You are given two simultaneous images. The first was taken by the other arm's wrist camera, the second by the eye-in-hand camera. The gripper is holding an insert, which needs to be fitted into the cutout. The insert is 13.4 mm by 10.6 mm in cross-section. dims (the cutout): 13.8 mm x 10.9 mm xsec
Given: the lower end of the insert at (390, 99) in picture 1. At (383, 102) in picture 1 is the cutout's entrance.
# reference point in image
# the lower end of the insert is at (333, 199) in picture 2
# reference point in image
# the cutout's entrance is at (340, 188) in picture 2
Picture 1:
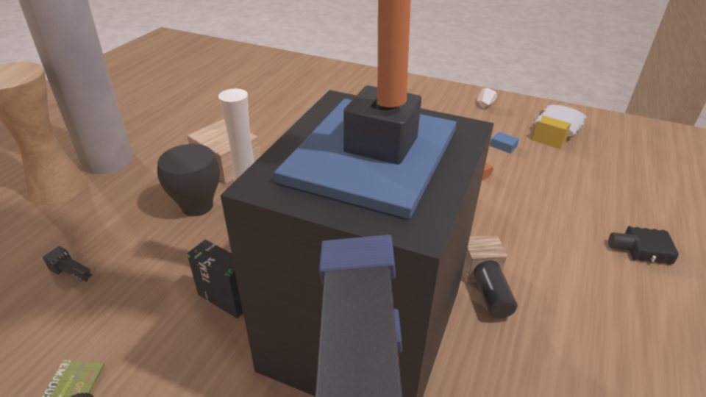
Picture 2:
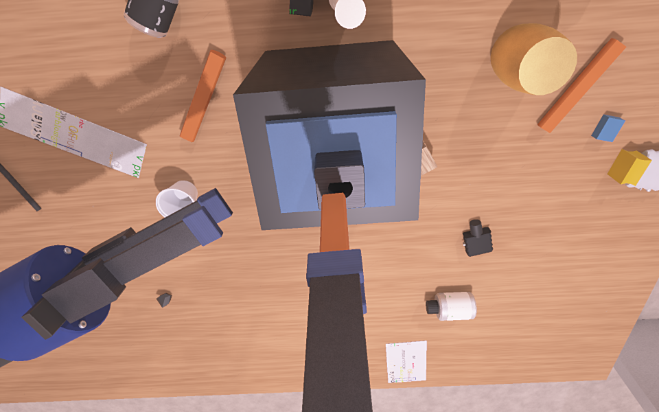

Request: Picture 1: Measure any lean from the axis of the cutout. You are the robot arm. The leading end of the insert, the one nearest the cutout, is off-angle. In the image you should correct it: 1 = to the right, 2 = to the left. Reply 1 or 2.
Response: 2
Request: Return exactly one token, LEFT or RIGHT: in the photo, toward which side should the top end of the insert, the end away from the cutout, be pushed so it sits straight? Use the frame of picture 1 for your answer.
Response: RIGHT
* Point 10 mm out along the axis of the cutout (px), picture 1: (384, 80)
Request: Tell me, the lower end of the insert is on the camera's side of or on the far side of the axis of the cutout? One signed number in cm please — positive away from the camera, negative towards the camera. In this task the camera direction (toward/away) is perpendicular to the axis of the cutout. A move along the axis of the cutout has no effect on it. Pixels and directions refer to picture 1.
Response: -0.53
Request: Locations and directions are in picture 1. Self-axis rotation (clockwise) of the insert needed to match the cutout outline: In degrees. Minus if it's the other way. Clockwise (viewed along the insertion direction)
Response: 2.0
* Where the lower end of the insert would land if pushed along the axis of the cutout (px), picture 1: (389, 108)
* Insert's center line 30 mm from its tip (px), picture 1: (391, 26)
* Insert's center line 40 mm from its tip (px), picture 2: (334, 241)
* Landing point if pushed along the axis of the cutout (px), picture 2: (333, 195)
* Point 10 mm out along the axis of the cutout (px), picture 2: (340, 197)
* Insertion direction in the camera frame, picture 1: [-0.01, 0.79, 0.62]
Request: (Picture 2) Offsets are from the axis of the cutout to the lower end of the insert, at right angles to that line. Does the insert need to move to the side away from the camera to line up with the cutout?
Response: No
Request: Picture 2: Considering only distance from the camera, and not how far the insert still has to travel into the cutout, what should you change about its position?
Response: Move it closer to the camera
